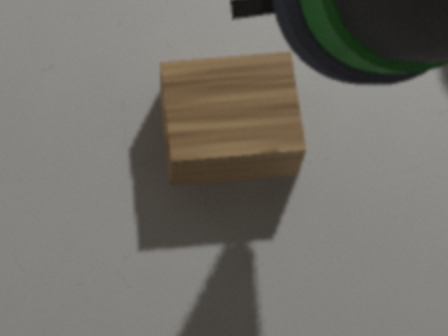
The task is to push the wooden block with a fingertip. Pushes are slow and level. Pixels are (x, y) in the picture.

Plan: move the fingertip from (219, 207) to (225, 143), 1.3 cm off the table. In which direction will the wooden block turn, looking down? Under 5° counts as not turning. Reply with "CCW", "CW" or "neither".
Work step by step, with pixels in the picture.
In the picture, it goes mostly up.
The center of mass is at (230, 119).
The push's line passes through the center of mass.
Pushing up, through the center of mass, slides it with almost no turn.
Answer: neither
